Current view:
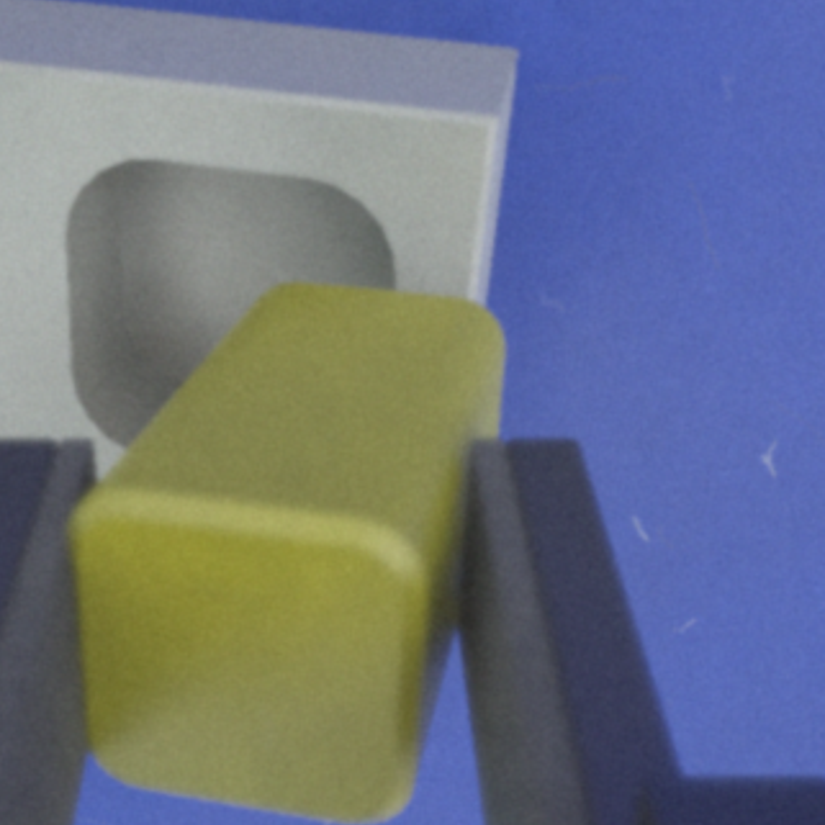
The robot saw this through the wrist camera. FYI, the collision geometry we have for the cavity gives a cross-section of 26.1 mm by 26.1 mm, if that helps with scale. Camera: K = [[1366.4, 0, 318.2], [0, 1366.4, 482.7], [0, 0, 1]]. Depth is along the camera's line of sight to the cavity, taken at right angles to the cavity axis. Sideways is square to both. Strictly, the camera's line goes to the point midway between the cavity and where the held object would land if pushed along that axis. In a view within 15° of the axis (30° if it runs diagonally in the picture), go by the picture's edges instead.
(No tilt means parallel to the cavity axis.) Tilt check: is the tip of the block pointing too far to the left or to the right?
right

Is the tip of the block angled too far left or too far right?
Too far right

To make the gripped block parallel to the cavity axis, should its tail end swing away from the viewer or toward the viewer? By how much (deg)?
3 degrees away

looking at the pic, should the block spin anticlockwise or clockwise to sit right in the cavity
clockwise

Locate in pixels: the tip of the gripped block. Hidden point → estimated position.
[374, 405]

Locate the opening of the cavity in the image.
[226, 328]

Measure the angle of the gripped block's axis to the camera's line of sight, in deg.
25

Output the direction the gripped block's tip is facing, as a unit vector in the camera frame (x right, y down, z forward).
[0.23, -0.43, 0.87]

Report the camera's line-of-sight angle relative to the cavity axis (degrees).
29

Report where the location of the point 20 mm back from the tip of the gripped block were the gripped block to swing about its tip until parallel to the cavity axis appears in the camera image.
[321, 557]

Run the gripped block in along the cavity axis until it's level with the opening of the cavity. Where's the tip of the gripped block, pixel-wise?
[391, 357]
